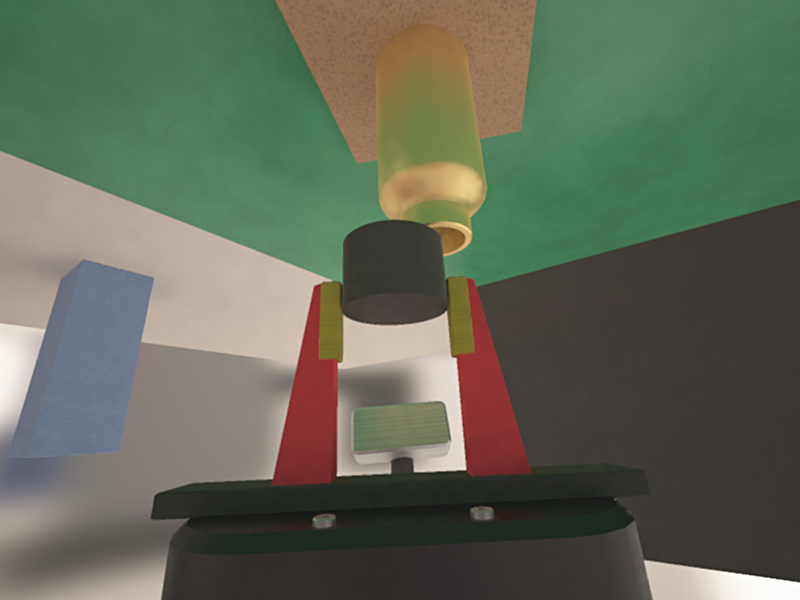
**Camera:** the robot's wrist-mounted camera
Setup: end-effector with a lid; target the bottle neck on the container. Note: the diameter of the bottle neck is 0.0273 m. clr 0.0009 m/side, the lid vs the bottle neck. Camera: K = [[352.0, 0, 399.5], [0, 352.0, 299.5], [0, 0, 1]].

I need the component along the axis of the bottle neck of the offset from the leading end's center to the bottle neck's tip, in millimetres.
7
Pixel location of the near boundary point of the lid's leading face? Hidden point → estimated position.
(387, 219)
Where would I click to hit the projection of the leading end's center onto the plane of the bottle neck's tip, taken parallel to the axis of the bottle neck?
(391, 228)
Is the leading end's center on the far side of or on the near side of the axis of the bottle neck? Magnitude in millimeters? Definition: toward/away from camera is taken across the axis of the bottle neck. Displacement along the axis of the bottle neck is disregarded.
12 mm to the near side
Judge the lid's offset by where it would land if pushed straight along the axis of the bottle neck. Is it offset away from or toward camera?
Toward
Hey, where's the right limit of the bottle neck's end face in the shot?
(470, 239)
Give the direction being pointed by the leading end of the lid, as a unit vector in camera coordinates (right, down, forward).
[-0.04, -0.94, 0.33]
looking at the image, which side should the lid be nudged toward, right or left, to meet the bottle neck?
right
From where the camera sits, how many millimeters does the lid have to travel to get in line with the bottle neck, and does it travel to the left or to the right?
16 mm, to the right
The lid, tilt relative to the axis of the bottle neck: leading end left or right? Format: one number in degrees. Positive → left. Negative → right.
0
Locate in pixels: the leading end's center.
(392, 246)
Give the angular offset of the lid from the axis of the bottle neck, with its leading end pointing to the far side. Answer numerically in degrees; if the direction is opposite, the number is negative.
0
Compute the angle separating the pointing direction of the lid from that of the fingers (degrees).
0
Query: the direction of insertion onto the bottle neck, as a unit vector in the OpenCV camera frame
[-0.04, -0.94, 0.33]
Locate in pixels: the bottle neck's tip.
(436, 242)
